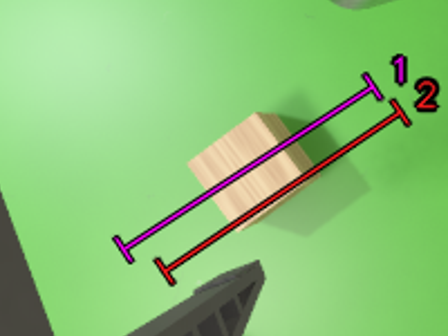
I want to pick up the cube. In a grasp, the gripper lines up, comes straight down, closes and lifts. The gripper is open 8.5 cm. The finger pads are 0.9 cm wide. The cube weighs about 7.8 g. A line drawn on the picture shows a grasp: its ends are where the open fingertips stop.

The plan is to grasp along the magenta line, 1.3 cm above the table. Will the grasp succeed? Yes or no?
Yes
